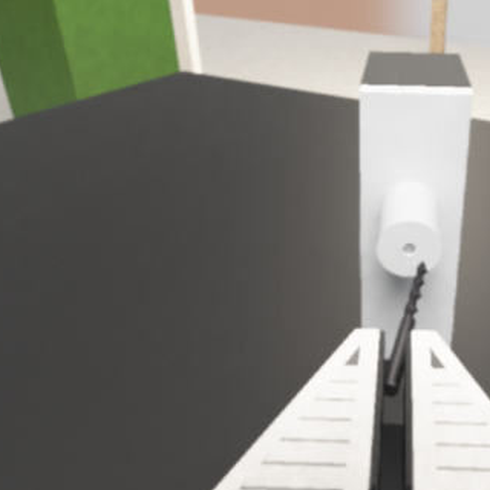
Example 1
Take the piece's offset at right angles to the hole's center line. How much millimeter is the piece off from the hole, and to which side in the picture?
3.6 mm to the right
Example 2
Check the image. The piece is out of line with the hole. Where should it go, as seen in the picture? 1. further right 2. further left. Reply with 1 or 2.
2
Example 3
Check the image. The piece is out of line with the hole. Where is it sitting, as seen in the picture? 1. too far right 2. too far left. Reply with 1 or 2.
1
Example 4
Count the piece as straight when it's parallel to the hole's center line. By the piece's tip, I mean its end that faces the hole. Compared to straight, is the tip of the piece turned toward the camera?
No
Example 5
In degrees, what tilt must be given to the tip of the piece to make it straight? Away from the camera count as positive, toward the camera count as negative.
-12°
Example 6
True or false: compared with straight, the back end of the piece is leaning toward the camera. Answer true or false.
true
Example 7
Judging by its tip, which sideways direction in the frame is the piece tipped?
Right
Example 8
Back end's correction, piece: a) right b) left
a
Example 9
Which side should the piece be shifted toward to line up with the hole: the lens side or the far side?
the lens side
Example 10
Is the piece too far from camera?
Yes
